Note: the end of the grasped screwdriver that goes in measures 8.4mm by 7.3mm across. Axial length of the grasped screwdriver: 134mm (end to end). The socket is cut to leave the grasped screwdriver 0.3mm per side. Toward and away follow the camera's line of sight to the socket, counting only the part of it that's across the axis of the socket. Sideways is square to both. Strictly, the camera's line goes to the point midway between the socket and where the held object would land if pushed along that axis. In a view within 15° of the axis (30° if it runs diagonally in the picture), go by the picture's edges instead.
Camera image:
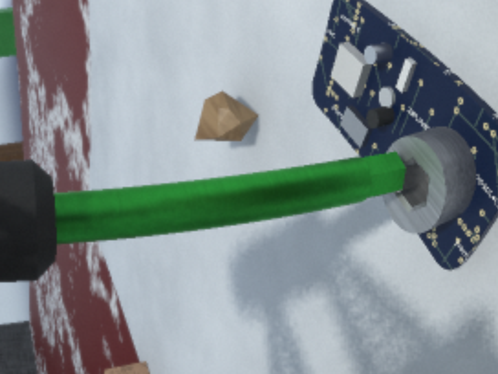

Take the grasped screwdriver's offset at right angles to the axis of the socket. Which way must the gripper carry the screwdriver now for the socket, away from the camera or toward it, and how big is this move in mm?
Toward the camera, 2.1 mm.

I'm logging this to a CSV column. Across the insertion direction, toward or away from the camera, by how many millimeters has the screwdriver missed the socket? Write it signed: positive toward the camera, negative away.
-2.1

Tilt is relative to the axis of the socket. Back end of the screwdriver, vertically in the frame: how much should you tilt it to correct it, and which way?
5°, down

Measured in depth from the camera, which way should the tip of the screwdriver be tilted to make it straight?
Away from the camera

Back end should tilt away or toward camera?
toward

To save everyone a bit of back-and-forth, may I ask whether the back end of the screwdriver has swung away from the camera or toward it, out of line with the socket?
Away

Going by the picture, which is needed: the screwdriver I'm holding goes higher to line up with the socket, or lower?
lower

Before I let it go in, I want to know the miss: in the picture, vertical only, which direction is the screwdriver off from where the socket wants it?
Up

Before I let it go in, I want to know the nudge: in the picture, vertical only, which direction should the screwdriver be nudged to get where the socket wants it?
Down

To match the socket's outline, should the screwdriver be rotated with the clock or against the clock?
against

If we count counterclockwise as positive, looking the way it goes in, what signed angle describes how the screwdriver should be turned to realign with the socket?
6°
